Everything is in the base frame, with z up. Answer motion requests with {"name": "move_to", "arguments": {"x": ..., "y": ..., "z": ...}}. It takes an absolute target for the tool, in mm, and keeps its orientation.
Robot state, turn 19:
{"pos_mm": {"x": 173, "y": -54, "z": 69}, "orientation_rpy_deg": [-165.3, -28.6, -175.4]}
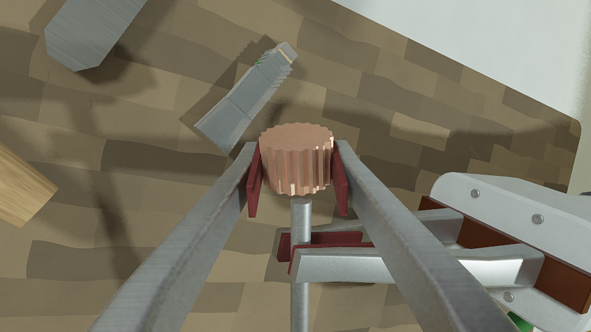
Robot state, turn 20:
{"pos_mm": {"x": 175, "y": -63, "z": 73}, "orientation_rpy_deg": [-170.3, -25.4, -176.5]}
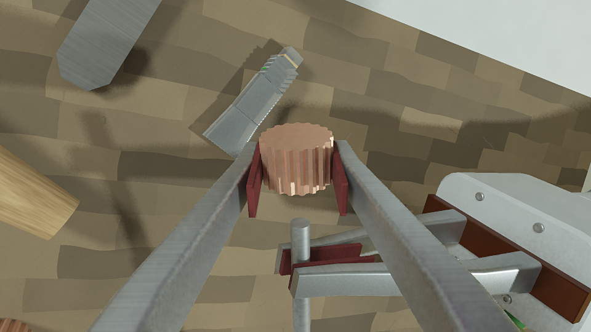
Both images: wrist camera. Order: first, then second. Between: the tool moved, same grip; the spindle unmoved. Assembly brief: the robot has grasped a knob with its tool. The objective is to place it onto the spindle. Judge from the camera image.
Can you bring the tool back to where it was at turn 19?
{"name": "move_to", "arguments": {"x": 173, "y": -54, "z": 69}}
